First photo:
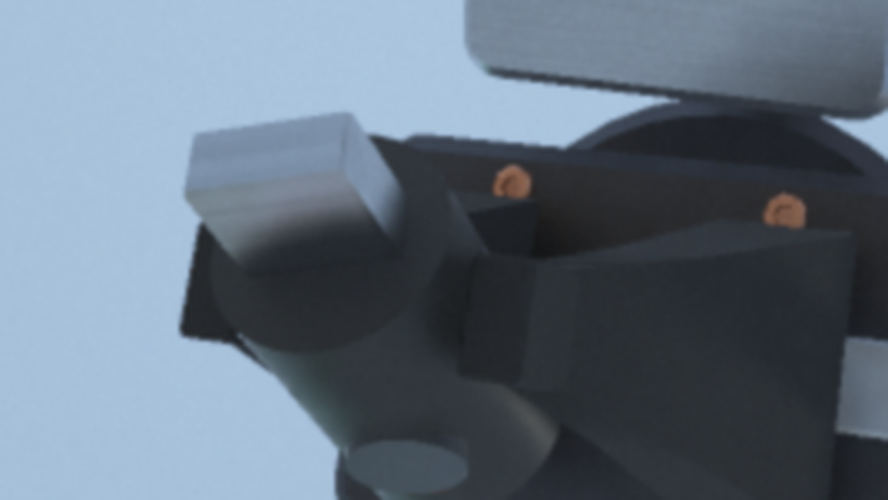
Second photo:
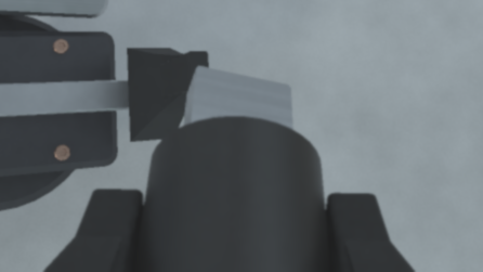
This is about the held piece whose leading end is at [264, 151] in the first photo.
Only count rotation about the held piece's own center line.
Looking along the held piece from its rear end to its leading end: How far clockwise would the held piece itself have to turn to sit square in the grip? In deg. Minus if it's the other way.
-15
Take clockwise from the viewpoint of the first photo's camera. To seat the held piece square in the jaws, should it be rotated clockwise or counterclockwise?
clockwise
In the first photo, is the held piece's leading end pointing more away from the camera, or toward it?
toward
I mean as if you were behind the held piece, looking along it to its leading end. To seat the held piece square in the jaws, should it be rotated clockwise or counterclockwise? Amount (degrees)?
counterclockwise, 15°
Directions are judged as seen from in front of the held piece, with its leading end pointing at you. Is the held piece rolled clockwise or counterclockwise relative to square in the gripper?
counterclockwise
